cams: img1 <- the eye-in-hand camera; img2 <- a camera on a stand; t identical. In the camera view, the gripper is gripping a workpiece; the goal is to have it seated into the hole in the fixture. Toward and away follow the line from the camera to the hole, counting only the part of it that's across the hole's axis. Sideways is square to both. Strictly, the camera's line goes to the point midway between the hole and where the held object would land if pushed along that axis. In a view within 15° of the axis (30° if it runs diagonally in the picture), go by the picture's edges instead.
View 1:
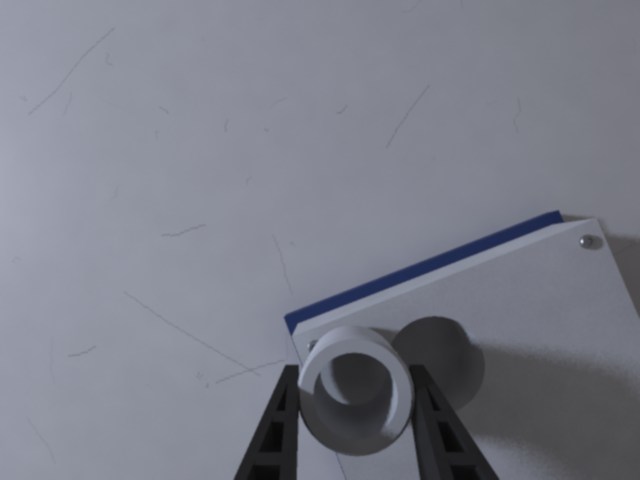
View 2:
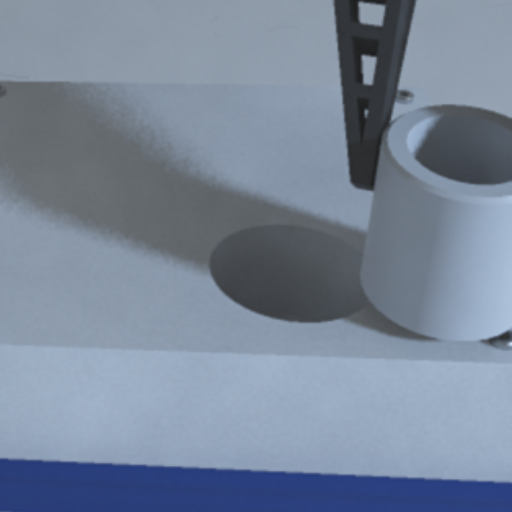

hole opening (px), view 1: [435, 365]
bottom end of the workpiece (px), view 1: [352, 371]
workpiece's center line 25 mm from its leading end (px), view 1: [354, 391]
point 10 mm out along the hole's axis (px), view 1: [444, 374]
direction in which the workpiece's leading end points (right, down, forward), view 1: [0.06, 0.11, 0.99]
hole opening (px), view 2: [292, 271]
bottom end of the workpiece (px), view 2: [441, 286]
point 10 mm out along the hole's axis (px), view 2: [297, 225]
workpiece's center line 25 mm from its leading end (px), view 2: [464, 171]
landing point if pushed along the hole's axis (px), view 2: [438, 303]
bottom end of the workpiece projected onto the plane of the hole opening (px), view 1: [352, 368]
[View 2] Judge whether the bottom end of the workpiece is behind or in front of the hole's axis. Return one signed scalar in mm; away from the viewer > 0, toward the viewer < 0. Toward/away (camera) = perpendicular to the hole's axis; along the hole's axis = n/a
-2.0
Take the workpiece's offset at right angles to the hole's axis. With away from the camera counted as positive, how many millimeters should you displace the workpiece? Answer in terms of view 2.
2.0 mm
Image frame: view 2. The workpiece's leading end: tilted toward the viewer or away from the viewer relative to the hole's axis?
away
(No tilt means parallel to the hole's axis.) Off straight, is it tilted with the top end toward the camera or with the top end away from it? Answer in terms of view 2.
Top toward
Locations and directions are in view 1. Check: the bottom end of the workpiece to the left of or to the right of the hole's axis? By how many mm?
left, 22.0 mm
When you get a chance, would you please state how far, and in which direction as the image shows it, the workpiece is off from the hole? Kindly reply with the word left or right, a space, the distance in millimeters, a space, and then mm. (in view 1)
left 22.0 mm
